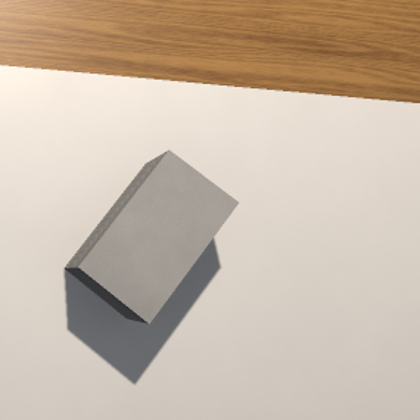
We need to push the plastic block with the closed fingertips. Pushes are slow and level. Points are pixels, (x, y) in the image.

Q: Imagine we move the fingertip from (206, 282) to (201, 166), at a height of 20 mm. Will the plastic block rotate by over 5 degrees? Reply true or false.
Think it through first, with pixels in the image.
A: In the image, it goes mostly up.
The center of mass is at (147, 237).
The push's line passes right of the center of mass.
Pushing up, right of the center of mass, turns it counterclockwise.
Answer: true
